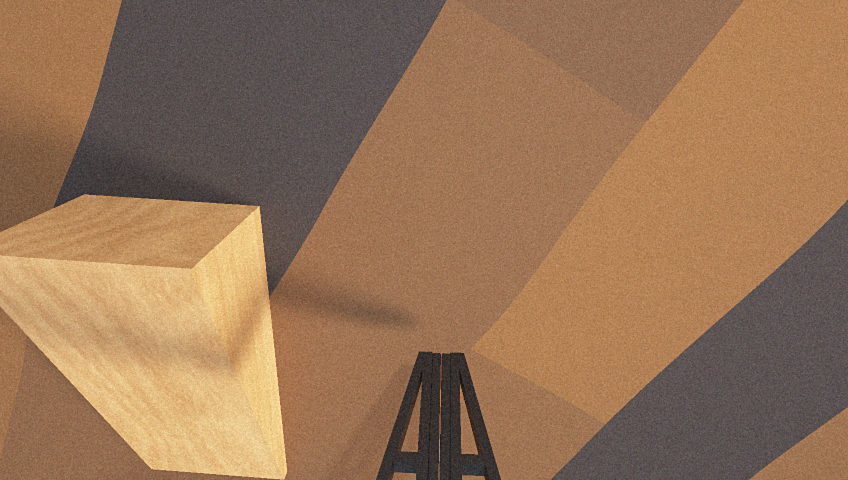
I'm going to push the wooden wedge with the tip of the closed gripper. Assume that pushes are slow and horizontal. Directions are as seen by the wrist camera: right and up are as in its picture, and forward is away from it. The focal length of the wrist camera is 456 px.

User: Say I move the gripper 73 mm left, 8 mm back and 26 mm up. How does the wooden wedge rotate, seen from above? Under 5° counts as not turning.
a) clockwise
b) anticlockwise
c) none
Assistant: b
